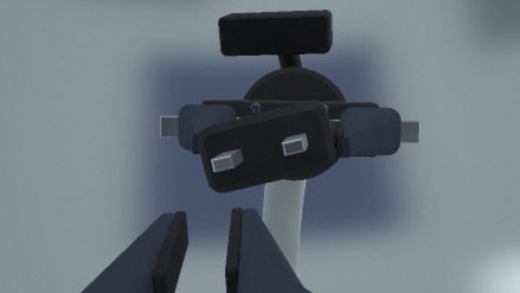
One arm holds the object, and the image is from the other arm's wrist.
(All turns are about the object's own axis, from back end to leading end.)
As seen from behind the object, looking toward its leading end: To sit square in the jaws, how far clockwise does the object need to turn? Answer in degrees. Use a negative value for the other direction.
-15
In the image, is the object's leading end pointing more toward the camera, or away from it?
toward
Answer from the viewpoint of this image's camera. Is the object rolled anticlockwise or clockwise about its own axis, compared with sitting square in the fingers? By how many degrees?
15° anticlockwise
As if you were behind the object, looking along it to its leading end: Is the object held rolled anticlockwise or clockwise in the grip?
clockwise
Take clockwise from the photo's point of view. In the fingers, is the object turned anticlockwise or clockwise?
anticlockwise
